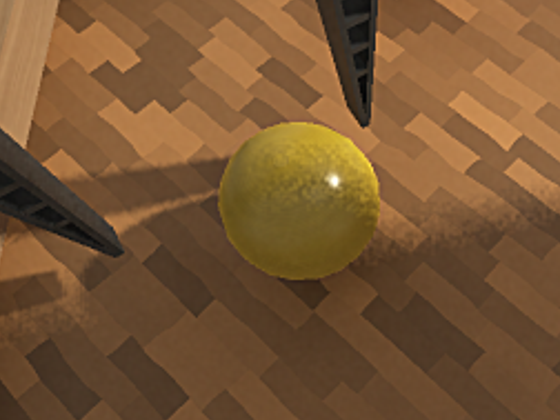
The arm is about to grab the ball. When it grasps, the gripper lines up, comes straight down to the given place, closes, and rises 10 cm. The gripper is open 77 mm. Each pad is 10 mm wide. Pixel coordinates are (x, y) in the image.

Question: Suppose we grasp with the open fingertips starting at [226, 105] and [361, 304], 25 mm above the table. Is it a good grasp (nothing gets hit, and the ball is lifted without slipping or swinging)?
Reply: Yes
